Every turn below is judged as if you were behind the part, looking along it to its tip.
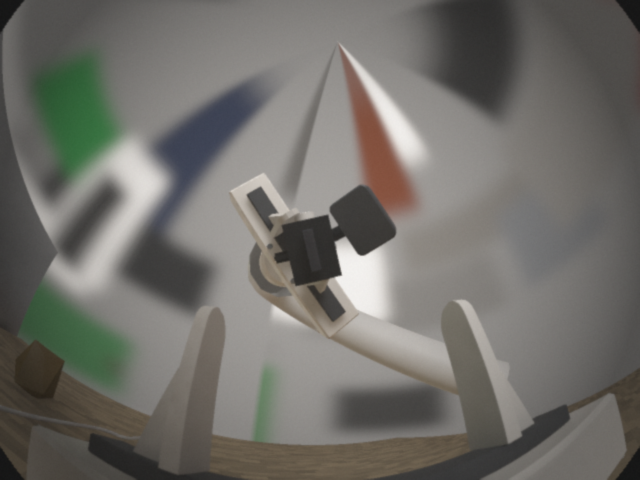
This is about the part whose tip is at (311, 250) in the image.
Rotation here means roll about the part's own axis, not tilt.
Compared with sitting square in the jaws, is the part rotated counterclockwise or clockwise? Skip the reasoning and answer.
counterclockwise

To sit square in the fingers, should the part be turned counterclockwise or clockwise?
clockwise
